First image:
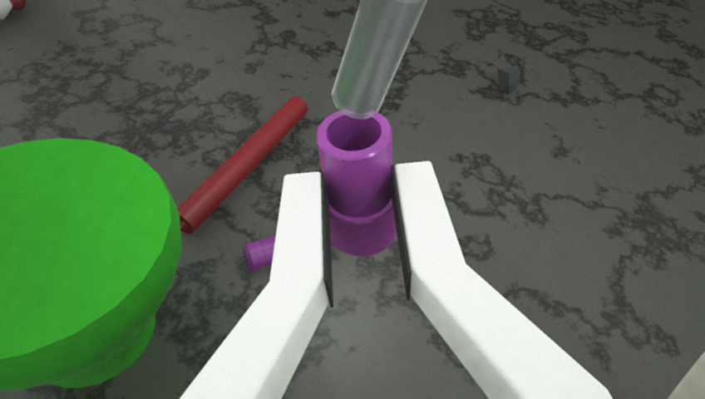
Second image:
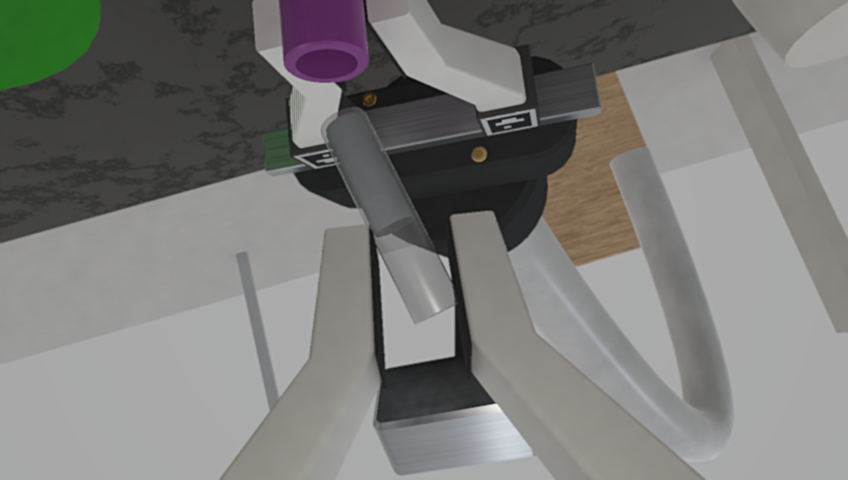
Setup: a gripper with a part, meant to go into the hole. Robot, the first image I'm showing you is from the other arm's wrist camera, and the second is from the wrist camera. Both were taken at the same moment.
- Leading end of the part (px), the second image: (341, 120)
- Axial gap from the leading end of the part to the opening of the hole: 9.9 mm
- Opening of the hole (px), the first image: (353, 131)
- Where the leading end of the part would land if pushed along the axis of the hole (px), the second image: (337, 71)
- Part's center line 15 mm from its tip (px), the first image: (380, 33)
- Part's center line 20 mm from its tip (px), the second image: (388, 212)
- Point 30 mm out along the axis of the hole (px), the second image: (341, 222)
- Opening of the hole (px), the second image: (327, 64)
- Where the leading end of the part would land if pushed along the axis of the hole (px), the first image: (358, 141)

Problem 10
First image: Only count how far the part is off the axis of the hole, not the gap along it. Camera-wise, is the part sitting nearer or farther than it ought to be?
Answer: nearer

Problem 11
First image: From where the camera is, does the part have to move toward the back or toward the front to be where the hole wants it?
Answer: back

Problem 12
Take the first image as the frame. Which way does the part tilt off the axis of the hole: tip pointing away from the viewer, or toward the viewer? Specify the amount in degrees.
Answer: 3.9 degrees away

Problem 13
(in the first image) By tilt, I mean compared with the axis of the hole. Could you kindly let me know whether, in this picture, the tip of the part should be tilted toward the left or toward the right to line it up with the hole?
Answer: The tip should be tilted toward the right.
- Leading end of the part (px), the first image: (354, 102)

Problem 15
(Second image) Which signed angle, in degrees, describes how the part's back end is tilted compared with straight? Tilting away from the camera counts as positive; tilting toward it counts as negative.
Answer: -3.8°

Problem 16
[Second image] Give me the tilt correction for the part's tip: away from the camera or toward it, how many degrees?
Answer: Toward the camera, 3.8°
